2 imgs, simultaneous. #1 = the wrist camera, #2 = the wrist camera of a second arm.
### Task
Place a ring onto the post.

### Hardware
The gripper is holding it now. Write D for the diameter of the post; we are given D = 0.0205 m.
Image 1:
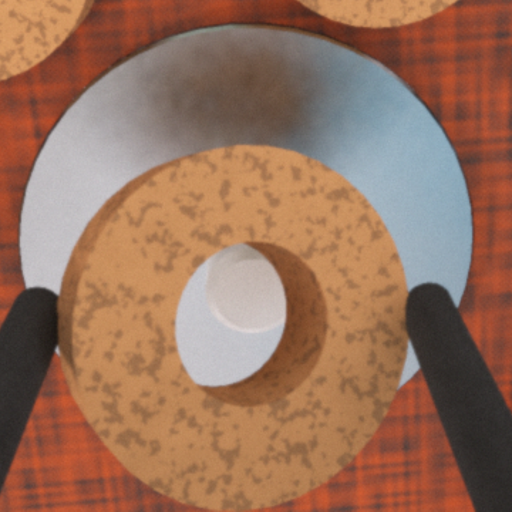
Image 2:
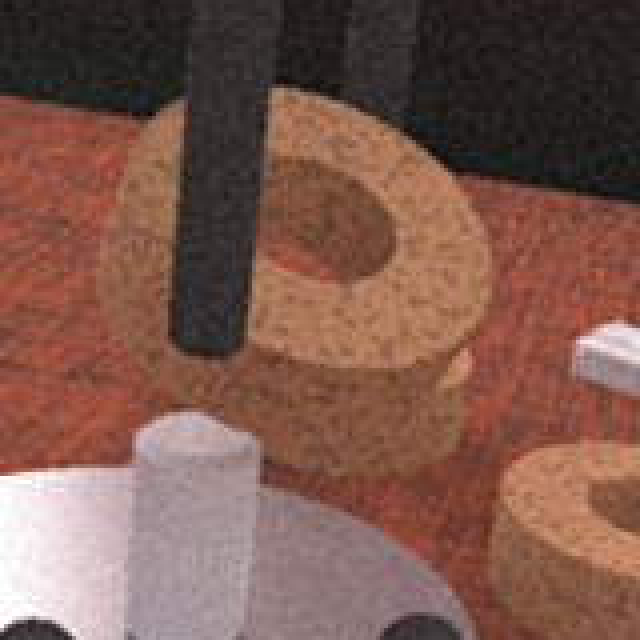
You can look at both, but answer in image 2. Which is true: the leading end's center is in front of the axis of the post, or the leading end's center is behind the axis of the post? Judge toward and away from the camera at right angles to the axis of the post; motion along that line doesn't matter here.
behind
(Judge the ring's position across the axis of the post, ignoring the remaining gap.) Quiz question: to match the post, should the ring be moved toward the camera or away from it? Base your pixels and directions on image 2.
Toward it
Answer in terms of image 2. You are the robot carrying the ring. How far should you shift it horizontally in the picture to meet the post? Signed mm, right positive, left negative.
-10.3 mm
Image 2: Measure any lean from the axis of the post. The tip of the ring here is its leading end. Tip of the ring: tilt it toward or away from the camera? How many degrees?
Toward, 26°
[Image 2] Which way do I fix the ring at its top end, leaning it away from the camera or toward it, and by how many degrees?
Away from the camera, 26°
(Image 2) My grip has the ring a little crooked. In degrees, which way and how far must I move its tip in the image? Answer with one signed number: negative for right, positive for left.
-13°
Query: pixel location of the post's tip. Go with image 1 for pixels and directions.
[253, 294]
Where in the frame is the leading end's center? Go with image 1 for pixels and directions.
[219, 311]
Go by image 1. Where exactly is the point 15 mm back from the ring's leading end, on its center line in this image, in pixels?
[246, 320]
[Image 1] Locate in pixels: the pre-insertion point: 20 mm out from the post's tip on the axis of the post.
[255, 343]
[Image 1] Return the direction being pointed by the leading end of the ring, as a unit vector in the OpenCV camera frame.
[-0.38, 0.10, 0.92]
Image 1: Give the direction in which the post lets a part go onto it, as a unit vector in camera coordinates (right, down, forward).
[-0.06, -0.28, 0.96]
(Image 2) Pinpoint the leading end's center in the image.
[276, 298]
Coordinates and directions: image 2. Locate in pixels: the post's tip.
[199, 433]
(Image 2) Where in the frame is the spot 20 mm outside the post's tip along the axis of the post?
[209, 318]
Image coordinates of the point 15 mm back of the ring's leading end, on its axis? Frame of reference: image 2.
[306, 234]
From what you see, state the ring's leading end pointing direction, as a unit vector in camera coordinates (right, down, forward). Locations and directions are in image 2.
[-0.32, 0.65, 0.69]
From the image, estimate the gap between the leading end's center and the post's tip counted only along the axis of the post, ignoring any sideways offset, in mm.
23.2 mm
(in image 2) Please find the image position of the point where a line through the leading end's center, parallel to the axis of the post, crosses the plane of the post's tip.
[263, 430]
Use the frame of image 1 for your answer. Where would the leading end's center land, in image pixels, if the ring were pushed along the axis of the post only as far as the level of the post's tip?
[221, 258]
